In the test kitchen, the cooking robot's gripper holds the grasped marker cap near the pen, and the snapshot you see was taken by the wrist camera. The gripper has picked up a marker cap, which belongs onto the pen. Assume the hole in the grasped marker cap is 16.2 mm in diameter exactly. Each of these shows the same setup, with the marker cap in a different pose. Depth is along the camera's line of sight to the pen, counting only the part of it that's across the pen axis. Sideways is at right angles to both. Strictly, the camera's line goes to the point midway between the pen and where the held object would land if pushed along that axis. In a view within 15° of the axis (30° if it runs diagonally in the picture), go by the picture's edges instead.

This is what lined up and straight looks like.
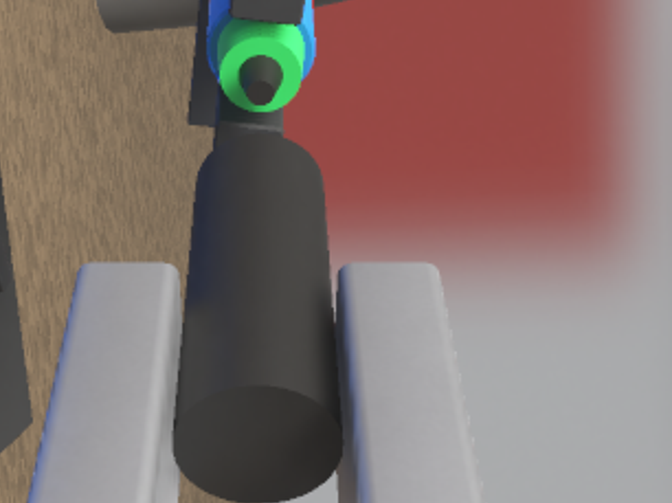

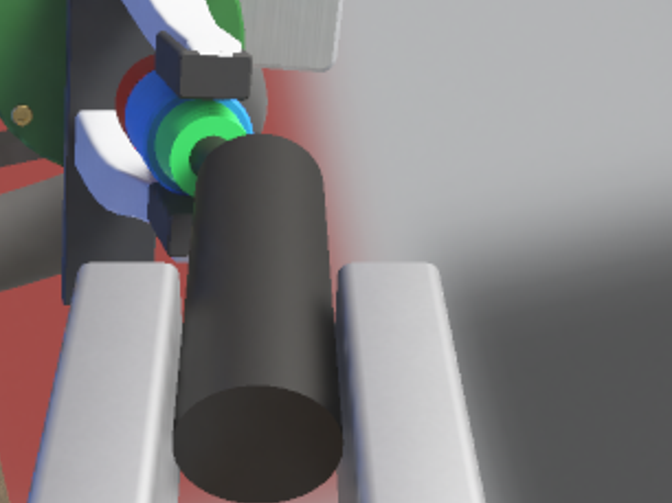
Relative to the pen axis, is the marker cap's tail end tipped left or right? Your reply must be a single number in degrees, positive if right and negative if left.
-15.3

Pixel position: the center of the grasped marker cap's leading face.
x=259, y=188

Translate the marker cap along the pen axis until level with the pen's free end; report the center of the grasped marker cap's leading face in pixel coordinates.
x=233, y=159

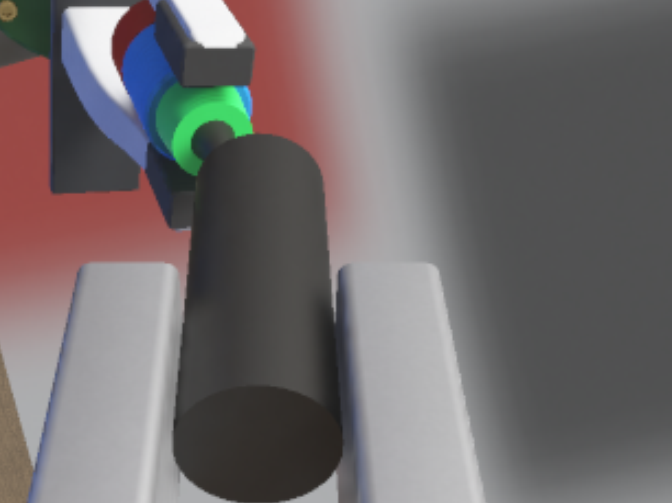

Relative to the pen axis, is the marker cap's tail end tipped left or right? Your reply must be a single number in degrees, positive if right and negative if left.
-16.1

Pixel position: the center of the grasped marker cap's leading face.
x=259, y=188

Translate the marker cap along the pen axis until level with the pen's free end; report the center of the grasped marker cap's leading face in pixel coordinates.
x=223, y=125
